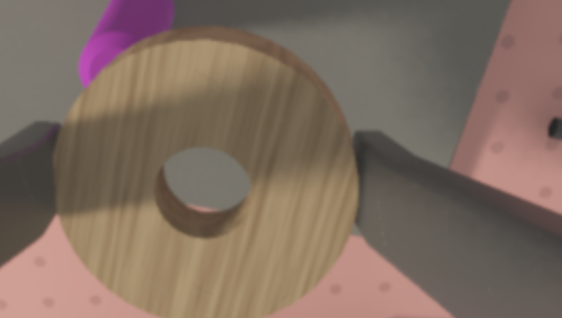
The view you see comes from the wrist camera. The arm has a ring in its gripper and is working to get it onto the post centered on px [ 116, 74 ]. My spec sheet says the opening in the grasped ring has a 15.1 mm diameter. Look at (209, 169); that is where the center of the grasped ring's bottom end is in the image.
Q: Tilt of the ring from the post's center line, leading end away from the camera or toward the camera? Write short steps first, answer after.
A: If it were straight, the ring would be seen about 26° from end-on
It's seen about 22° from end-on
Its tail end leans 26 - 22 = 4° toward the camera, so its leading end points away from the camera
Answer: away
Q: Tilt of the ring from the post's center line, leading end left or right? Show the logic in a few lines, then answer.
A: Leading end at (209, 169)
10 mm back along its center line: (203, 193)
If it were straight, that would be at (207, 197)
The difference has a component of 5.2 px left
At about 6.49 px/mm, that's 5.2 / 6.49 = 0.8 mm
Its tail end leans asin(0.8 / 10) = 5° that way, so its leading end points right
Answer: right
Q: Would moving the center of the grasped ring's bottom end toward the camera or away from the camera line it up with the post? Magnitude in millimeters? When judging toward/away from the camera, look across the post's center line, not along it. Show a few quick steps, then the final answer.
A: Leading end at (209, 169), post at (116, 74)
Gap along the axis ≈ 4.3 mm
Pushed straight on, it lands at (210, 158)
Its miss has a component of 60.5 px away from the camera
Scale that way ≈ 5.65 px/mm
Offset = 60.5 / 5.65 = 10.7 mm
Answer: toward, 10.7 mm
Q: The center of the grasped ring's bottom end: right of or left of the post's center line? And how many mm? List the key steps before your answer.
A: Leading end at (209, 169), post at (116, 74)
Gap along the axis ≈ 4.3 mm
Pushed straight on, it lands at (210, 158)
Its miss has a component of 110.3 px right
Scale that way ≈ 6.1 px/mm
Offset = 110.3 / 6.1 = 18.1 mm
Answer: right, 18.1 mm
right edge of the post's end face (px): (143, 80)
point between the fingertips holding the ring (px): (207, 168)
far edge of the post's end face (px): (111, 99)
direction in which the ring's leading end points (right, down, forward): [0.09, -0.42, 0.90]
